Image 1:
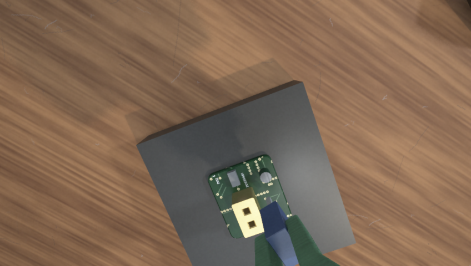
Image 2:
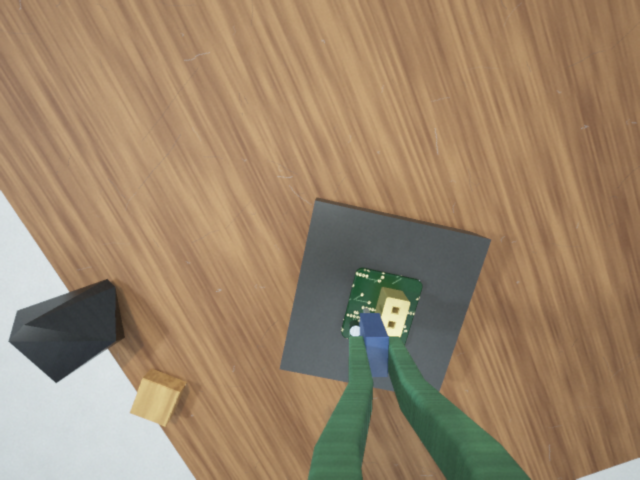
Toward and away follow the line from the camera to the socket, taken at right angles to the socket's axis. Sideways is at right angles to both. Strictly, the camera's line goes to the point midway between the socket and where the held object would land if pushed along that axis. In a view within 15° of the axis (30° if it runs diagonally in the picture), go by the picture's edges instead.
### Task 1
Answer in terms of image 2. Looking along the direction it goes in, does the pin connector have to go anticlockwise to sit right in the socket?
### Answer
No
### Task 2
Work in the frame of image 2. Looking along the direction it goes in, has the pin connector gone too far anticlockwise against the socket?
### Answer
Yes
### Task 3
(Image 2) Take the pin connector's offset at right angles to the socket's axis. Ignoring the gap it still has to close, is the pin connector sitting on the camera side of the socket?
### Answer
Yes
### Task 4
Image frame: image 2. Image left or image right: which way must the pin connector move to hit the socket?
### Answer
Image right
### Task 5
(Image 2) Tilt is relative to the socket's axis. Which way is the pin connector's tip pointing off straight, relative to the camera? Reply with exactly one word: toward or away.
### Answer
away
